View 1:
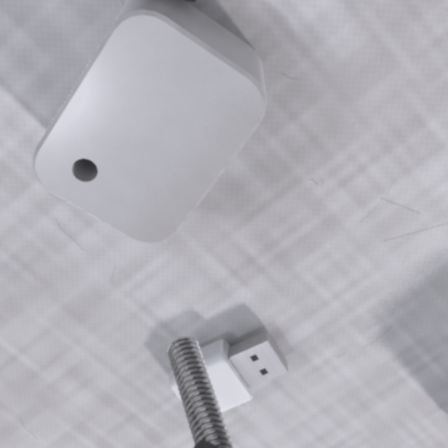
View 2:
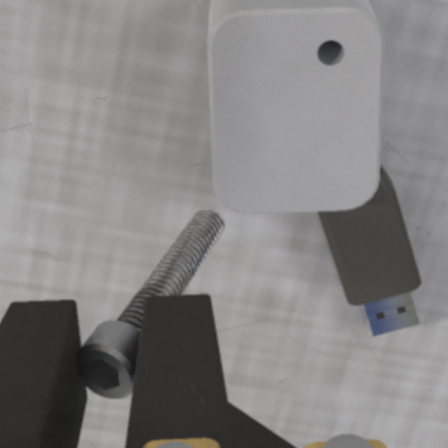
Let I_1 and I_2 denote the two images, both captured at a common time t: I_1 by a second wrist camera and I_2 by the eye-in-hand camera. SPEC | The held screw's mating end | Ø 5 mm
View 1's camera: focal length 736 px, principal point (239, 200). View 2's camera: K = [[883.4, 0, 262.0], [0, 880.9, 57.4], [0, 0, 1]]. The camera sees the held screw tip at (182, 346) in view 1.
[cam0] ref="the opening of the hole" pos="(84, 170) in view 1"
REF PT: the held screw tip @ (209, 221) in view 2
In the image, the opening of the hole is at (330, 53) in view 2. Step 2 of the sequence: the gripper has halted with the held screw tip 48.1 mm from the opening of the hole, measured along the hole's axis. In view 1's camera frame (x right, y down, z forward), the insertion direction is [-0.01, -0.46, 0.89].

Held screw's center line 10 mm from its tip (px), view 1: (199, 399)
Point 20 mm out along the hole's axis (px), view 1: (65, 216)
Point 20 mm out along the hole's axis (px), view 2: (343, 94)
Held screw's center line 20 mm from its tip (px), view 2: (151, 304)
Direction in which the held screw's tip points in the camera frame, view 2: [0.31, -0.36, 0.88]
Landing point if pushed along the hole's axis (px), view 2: (214, 90)
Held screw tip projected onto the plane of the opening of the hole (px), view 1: (196, 201)
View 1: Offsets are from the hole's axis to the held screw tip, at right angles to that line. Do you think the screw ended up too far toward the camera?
No
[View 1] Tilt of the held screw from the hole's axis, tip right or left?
Left
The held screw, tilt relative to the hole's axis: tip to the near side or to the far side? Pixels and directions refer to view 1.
Near side
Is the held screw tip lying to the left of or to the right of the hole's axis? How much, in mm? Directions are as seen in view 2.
23.5 mm left
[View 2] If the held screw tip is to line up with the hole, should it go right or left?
Right
